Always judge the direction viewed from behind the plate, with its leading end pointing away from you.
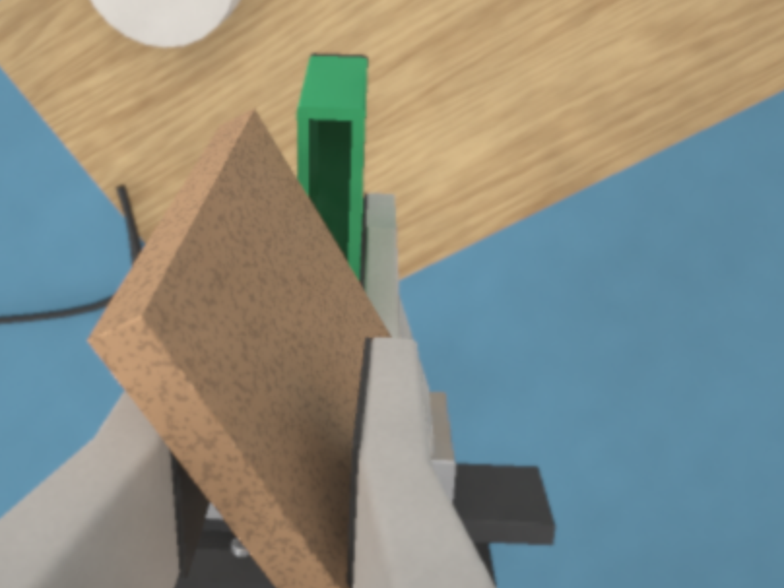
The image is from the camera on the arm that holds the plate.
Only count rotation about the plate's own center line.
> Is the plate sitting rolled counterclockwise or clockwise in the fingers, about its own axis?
Counterclockwise
